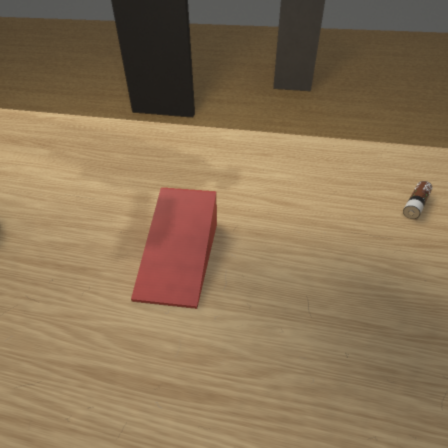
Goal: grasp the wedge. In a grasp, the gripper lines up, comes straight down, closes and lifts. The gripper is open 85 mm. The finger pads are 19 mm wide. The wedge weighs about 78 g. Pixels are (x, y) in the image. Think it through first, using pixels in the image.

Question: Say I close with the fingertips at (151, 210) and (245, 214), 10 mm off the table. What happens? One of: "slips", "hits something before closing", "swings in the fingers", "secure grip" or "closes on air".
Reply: Way in: clear.
The fingers overlap it by 25 mm from their tips.
Width at the pads: 48 mm
Once gripped, the pads press on it head-on.
Weight: about 78 g
Center of mass: (181, 236), 31 mm horizontally from the middle of where it's gripped
The pads can hold that.
Answer: secure grip
